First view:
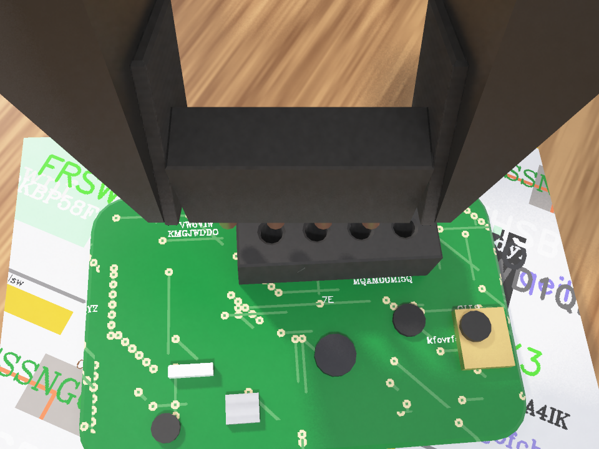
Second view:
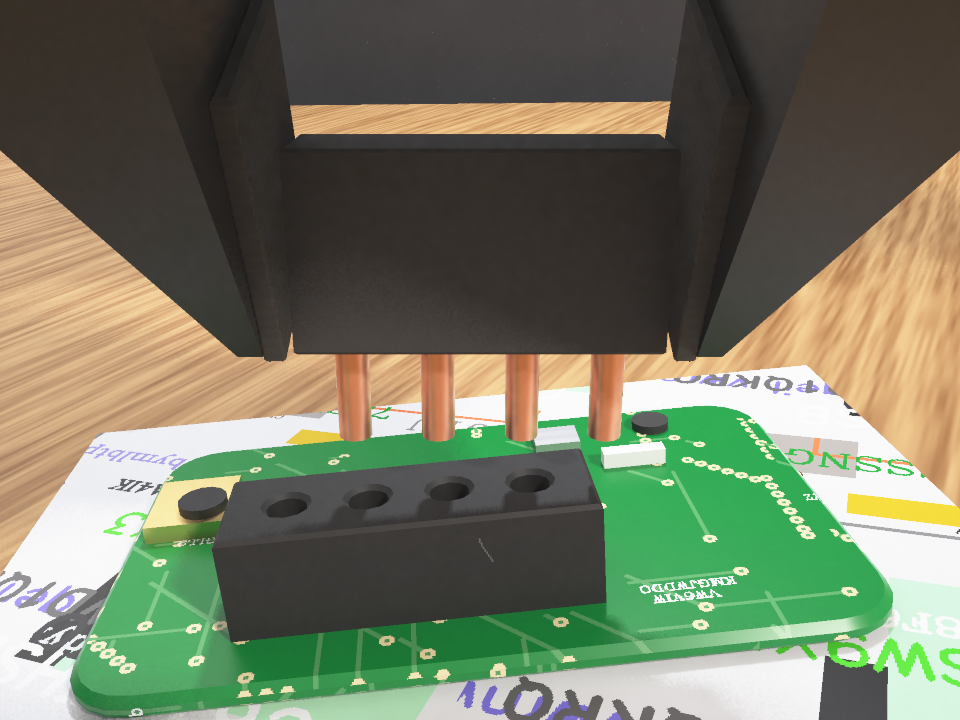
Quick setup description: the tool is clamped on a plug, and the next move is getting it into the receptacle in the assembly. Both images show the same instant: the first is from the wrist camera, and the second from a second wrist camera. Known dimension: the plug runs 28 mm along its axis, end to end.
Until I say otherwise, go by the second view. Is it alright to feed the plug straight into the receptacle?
Not yet. Tilt the plug's top 4° left, pivoting on its lower end. Turn it 4° counterclockwise, as seen from its top. Move the plug 7.5 mm left. Then push it straight in.
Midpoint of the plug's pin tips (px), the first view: x=299, y=220
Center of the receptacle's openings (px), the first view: x=338, y=229
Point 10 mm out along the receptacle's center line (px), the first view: x=347, y=206
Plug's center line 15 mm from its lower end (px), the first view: x=299, y=181
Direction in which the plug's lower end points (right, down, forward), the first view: [0.00, 0.37, 0.93]
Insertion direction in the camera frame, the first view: [-0.07, 0.38, 0.92]
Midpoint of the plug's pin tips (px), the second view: x=479, y=434
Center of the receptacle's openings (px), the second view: x=408, y=492
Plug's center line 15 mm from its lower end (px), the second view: x=479, y=285
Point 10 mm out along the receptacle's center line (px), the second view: x=398, y=399
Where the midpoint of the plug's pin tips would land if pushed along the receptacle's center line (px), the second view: x=483, y=483
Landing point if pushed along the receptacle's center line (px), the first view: x=297, y=232
